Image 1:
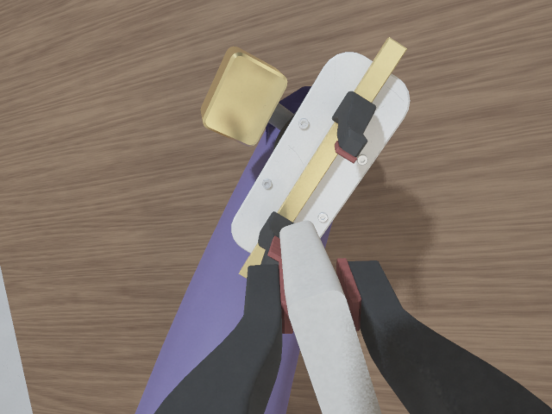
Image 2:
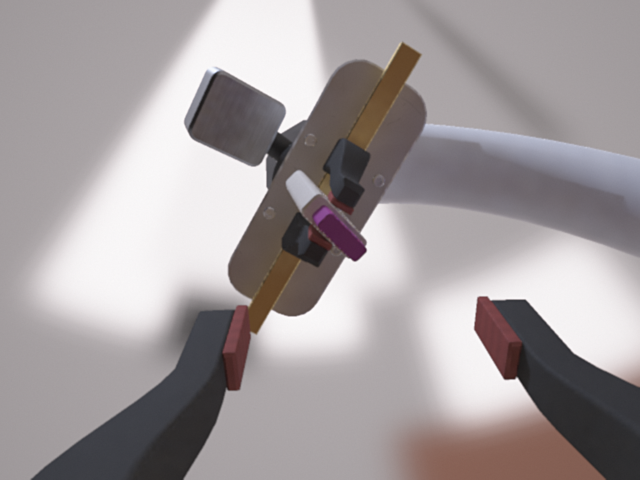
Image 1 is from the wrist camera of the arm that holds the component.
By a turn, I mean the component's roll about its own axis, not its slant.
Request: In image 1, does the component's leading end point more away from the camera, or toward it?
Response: Away
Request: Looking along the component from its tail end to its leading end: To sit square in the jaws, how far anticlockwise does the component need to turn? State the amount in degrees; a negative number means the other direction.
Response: -16
